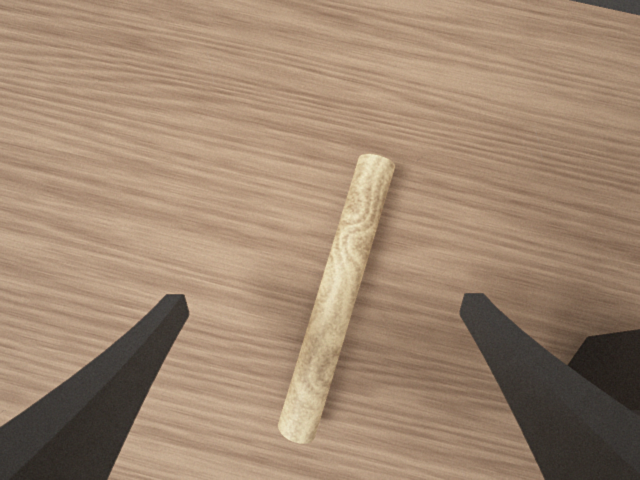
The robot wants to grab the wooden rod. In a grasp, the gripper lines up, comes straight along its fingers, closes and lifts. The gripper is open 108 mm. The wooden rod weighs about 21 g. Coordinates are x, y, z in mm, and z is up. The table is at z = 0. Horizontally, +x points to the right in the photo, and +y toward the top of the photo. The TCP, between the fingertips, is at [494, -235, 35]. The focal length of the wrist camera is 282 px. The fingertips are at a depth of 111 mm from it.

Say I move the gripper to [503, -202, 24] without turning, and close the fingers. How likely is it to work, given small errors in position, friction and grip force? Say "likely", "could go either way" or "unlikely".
unlikely

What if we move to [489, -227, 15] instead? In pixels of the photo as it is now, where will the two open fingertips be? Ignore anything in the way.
[197, 279] and [428, 278]
